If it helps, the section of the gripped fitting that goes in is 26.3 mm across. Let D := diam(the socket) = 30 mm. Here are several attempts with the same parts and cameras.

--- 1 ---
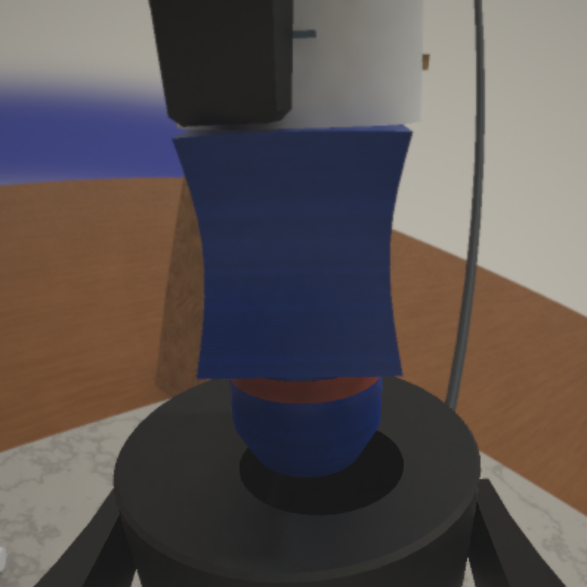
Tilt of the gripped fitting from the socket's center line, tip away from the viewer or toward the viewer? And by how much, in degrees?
0 deg

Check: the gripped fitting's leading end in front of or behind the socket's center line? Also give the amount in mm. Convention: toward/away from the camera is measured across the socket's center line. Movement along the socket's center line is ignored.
behind, 3 mm

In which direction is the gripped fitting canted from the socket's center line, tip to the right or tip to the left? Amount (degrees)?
left, 1 deg

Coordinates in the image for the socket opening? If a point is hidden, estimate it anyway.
(321, 461)

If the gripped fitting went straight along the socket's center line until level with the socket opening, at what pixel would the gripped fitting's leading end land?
(308, 453)

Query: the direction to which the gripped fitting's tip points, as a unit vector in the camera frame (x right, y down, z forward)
[0.01, 0.83, 0.56]

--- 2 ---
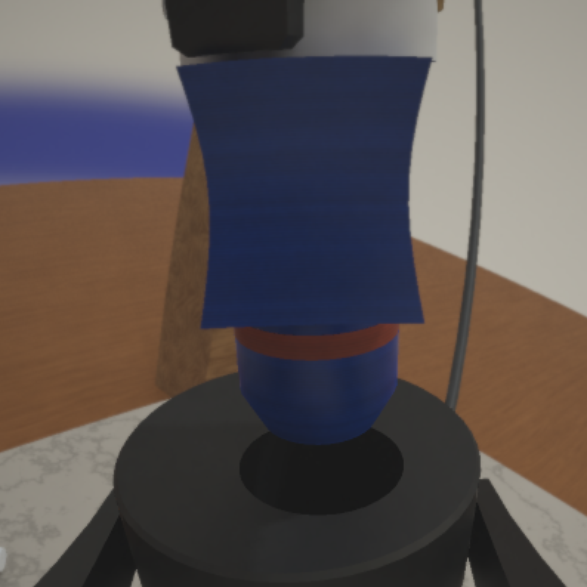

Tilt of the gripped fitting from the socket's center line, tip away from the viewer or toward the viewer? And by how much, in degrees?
0 deg

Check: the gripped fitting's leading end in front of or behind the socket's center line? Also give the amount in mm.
0 mm

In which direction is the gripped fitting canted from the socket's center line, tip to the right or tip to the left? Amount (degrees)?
0 deg

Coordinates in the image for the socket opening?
(321, 461)

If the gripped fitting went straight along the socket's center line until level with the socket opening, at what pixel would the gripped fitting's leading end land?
(321, 461)

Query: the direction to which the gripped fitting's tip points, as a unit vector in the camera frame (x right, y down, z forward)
[0.02, 0.83, 0.56]
